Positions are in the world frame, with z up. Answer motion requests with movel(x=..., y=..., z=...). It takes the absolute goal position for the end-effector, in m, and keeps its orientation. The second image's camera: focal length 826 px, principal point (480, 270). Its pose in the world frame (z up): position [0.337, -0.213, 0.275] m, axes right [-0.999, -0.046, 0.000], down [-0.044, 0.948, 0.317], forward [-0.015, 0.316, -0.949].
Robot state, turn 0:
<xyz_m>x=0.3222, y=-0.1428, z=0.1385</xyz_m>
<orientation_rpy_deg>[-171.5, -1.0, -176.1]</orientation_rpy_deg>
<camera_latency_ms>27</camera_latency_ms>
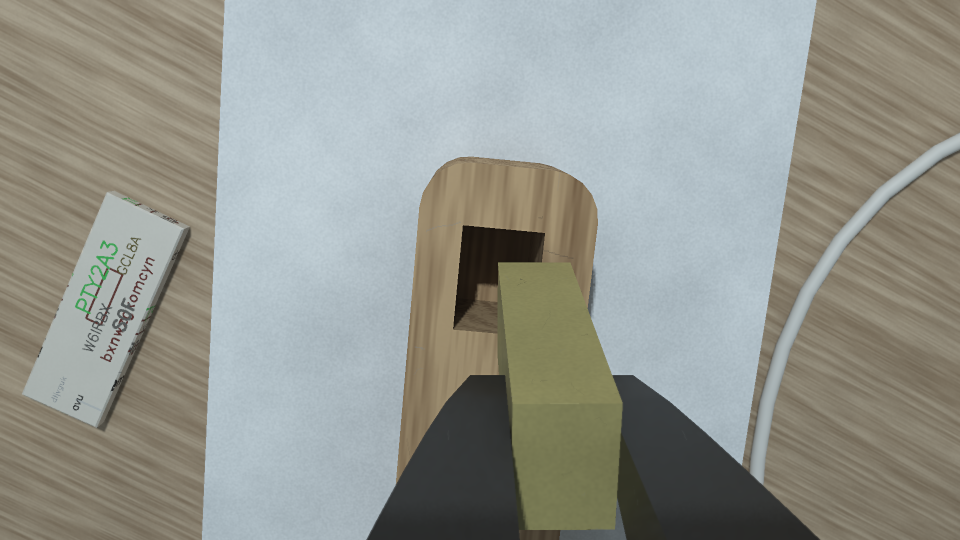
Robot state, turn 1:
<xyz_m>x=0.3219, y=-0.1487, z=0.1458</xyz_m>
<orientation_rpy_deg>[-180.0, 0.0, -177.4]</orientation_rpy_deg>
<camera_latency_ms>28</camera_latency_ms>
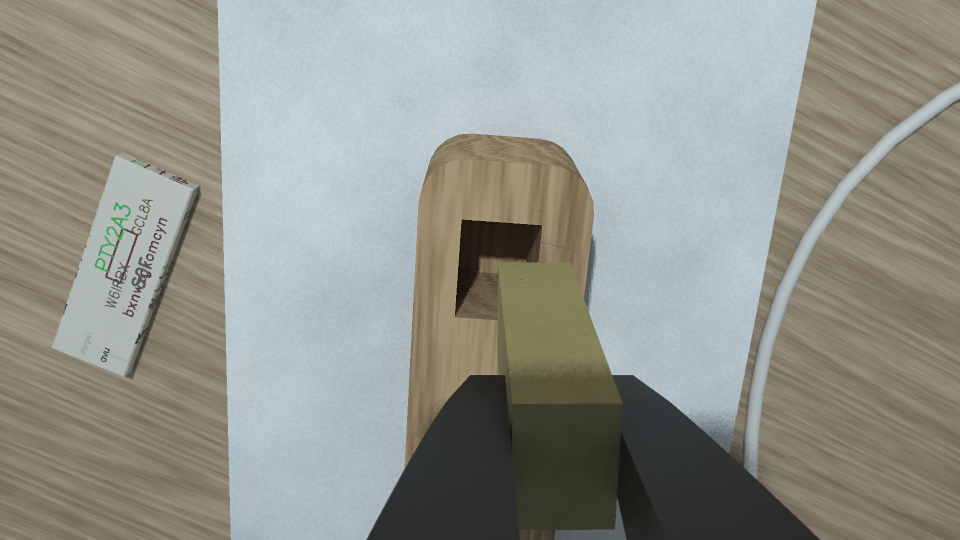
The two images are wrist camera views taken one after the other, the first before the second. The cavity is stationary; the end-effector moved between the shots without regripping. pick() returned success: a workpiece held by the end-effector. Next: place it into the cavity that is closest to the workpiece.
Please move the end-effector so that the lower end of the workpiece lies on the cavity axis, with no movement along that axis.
movel(x=0.3298, y=-0.1538, z=0.1458)
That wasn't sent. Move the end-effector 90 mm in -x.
movel(x=0.2319, y=-0.1487, z=0.1458)
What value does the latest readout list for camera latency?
28 ms
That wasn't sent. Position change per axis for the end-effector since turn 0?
x=-0.0003, y=-0.0059, z=0.0073
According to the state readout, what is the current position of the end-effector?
x=0.3219, y=-0.1487, z=0.1458
